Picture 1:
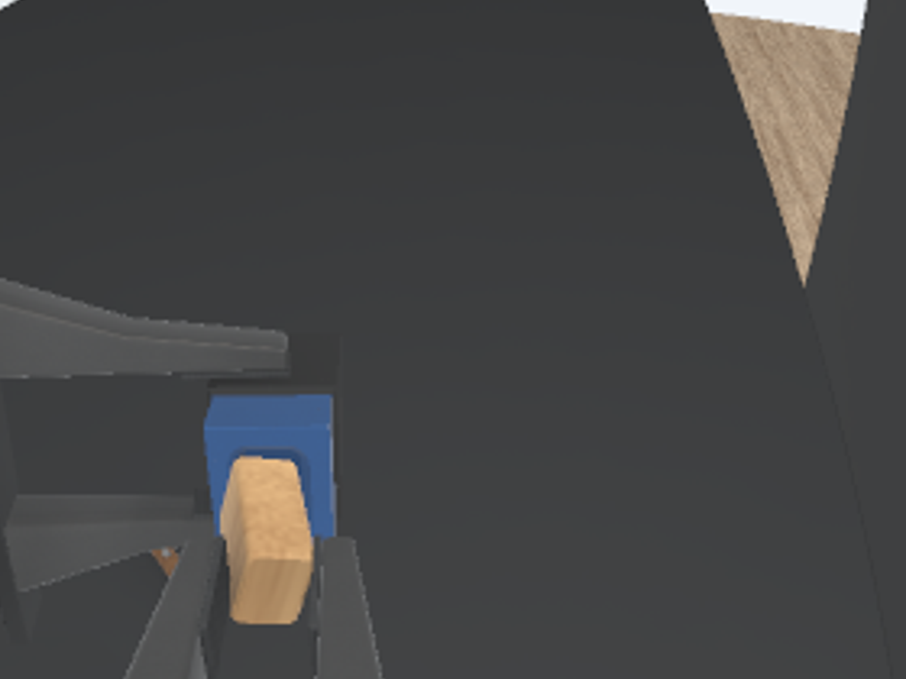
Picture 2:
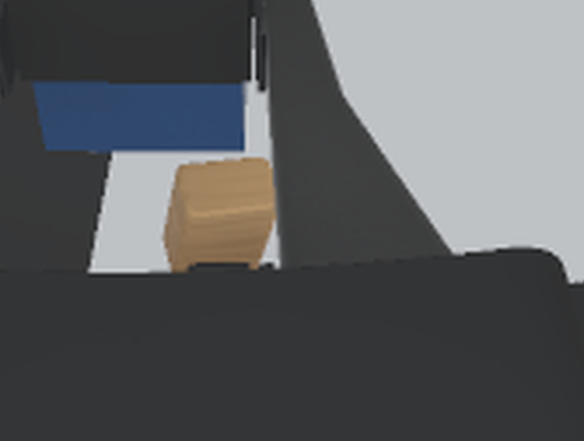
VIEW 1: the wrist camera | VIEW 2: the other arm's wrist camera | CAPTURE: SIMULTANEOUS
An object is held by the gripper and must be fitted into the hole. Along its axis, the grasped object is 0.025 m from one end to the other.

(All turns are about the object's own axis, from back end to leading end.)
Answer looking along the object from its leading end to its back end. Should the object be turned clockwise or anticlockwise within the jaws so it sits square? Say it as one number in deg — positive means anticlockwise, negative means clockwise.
-17.3
